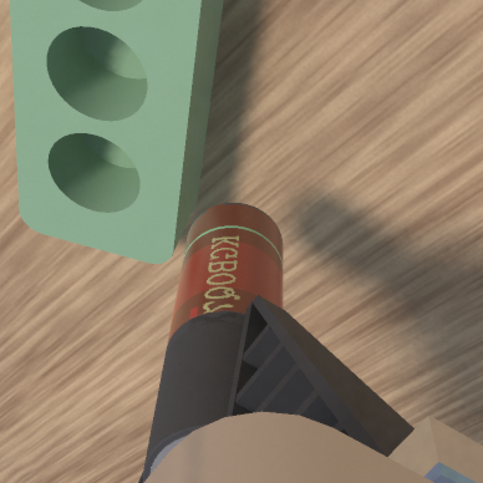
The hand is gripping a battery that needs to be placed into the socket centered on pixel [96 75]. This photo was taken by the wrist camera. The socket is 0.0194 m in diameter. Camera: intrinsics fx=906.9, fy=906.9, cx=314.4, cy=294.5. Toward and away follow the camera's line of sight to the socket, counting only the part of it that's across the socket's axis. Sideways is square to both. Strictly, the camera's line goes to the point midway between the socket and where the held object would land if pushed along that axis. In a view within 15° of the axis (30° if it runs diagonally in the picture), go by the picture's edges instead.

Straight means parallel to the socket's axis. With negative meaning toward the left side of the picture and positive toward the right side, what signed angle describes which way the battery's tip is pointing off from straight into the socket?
-5°

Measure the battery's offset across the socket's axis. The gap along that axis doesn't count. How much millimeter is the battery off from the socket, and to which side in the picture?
37.2 mm to the right

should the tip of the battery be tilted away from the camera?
no

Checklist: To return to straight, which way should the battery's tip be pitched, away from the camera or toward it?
The tip should be pitched 16° toward the camera.

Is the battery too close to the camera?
No.

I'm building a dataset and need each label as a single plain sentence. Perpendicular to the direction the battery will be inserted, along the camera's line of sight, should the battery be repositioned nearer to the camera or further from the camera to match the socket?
It should be repositioned nearer to the camera.
